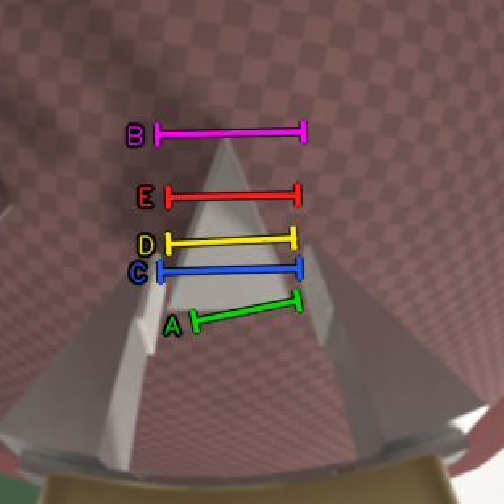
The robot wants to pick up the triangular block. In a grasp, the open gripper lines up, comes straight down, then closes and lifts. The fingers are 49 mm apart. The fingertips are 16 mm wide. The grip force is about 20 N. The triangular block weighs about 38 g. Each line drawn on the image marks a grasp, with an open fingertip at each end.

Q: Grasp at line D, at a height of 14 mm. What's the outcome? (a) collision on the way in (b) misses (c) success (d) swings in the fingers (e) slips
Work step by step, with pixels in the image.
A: Open fingertips: [168, 244] and [293, 238]
Way in: clear.
The fingers overlap it by 10 mm from their tips.
Width at the pads: 35 mm
Once gripped, the pads press on it about 20° from head-on.
Weight: about 38 g
Center of mass: [227, 248], 4 mm horizontally from the middle of where it's gripped
The pads can hold that.
Answer: c
